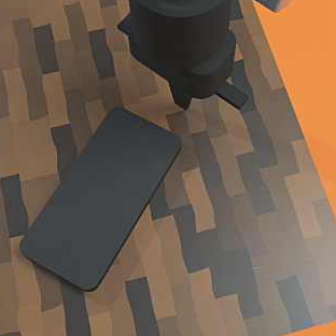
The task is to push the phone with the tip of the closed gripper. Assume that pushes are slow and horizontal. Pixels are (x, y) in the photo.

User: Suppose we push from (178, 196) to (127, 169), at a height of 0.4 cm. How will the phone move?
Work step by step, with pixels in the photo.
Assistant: In the photo, it goes mostly left.
The center of mass is at (104, 193).
The push's line passes above the center of mass.
Pushing left, above the center of mass, turns it counterclockwise.
Answer: It slides, and turns counterclockwise by about 20° (seen from above).
